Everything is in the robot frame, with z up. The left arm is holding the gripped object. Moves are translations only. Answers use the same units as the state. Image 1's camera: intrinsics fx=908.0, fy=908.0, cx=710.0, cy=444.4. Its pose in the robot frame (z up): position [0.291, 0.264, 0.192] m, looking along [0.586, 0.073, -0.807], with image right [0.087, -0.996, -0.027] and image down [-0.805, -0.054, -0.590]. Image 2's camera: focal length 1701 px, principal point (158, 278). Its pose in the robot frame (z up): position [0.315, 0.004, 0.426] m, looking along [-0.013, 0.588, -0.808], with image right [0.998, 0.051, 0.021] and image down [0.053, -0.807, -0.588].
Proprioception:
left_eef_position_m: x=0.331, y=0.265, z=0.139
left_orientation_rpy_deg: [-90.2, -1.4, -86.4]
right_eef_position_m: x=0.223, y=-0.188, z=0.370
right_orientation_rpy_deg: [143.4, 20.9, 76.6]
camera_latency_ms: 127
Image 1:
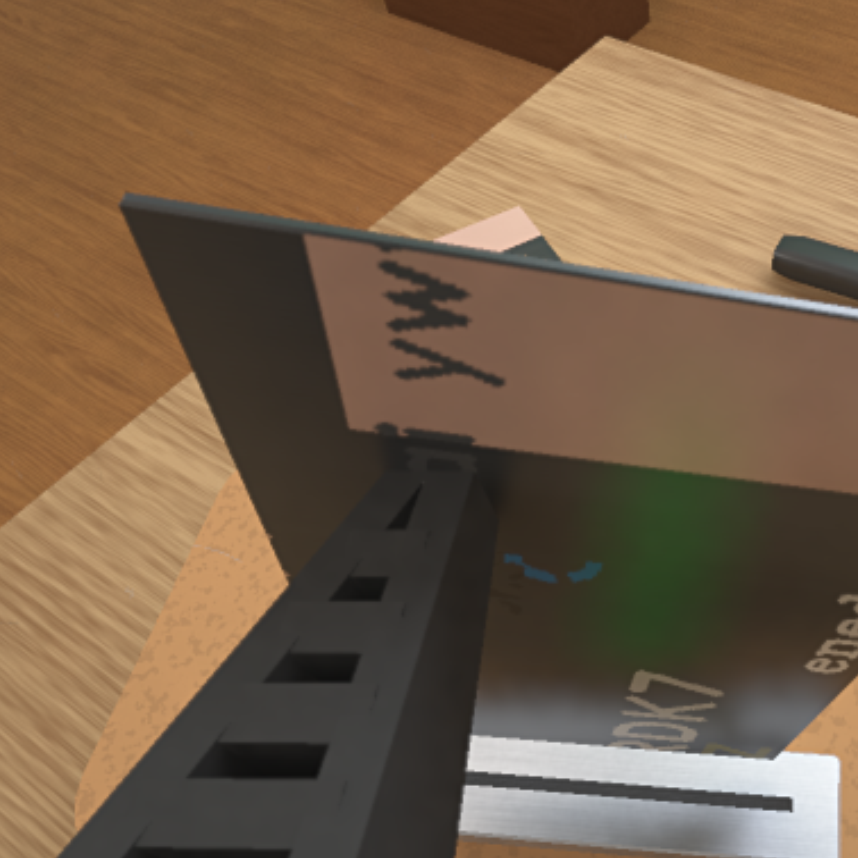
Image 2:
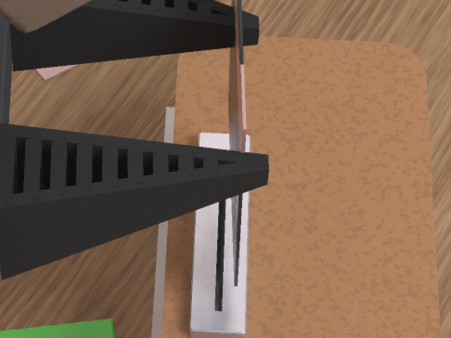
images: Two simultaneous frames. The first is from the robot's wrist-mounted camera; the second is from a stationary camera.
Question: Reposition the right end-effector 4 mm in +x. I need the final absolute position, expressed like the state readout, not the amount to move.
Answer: x=0.227, y=-0.188, z=0.370
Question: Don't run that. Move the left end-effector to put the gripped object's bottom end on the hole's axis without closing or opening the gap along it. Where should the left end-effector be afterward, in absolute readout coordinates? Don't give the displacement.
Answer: x=0.329, y=0.263, z=0.139
